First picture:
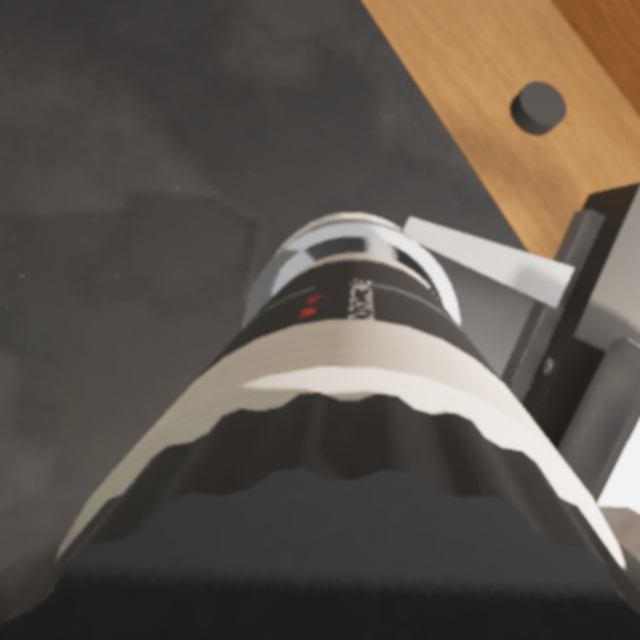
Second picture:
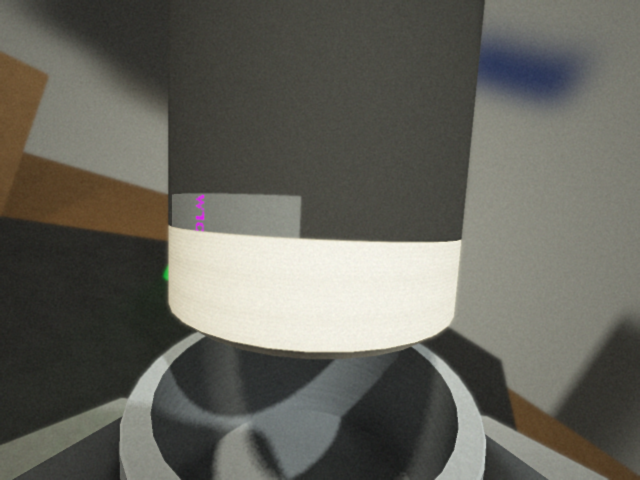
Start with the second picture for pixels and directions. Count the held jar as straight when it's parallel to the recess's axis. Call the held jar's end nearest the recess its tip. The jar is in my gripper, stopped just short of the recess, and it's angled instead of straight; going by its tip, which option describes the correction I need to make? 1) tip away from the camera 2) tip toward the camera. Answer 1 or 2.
1
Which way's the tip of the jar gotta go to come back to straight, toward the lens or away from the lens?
Away
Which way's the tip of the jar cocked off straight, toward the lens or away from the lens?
Toward
